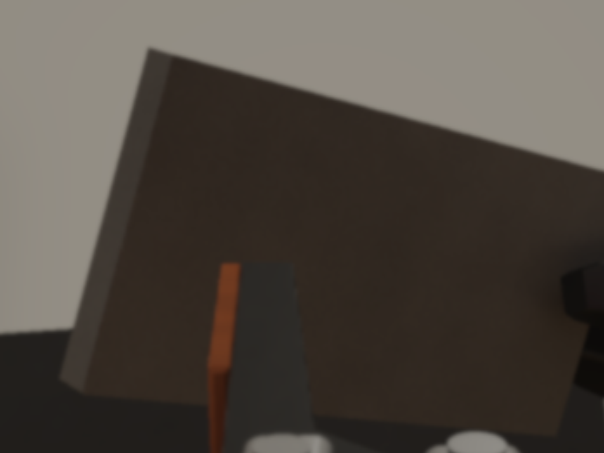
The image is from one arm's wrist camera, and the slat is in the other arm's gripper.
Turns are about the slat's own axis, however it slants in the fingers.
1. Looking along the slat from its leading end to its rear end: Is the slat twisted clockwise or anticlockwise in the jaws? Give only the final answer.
Clockwise
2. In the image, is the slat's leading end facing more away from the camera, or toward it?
Toward
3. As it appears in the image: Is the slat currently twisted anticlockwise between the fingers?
No
